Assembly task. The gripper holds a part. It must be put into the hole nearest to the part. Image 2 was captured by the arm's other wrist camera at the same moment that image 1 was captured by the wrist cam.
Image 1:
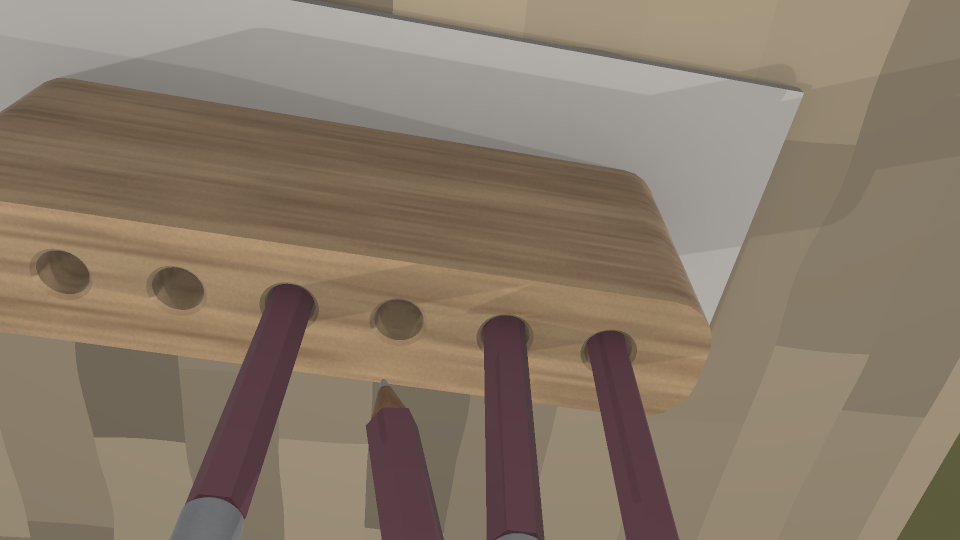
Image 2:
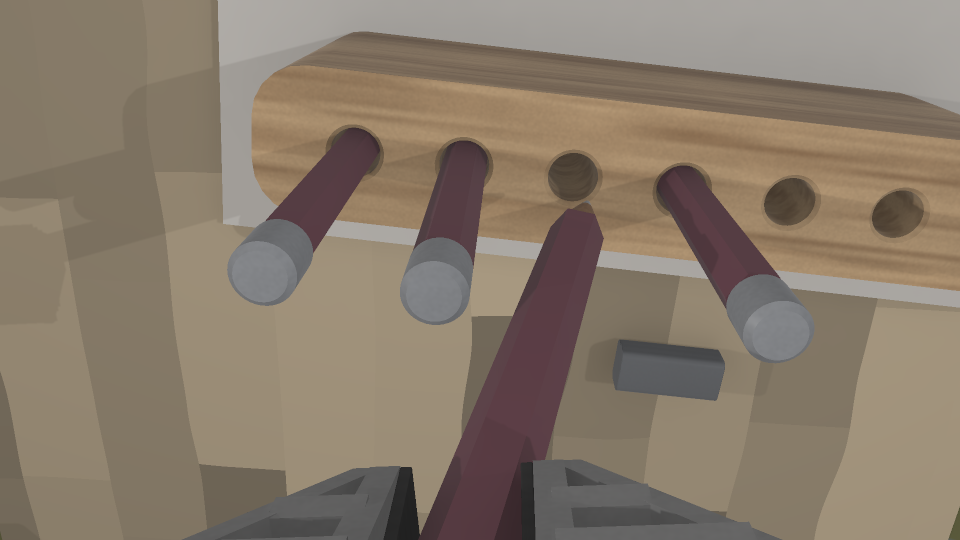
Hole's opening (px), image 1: [398, 322]
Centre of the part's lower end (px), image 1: [383, 380]
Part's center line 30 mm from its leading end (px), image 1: [403, 486]
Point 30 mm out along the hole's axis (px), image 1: [384, 417]
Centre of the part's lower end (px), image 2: [587, 202]
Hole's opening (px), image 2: [573, 178]
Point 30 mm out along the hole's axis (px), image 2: [584, 224]
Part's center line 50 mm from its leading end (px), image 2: [540, 337]
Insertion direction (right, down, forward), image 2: [0.04, -0.39, 0.92]
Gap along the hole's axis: 19 mm
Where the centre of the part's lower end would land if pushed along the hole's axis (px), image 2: [579, 175]
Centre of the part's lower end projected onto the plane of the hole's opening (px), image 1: [392, 324]

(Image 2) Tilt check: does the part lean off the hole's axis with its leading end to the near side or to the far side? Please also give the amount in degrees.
Near side, 1°

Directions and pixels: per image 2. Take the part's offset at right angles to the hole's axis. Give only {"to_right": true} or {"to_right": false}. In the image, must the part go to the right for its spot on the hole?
{"to_right": false}

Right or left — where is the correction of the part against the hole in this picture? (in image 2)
Left

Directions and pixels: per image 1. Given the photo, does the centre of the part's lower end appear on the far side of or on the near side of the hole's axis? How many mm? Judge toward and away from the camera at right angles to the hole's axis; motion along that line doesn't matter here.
Far side, 1 mm

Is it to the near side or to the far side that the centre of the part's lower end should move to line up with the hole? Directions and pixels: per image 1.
Near side

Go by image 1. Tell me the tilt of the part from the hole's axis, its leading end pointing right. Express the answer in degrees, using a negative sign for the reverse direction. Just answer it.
-11
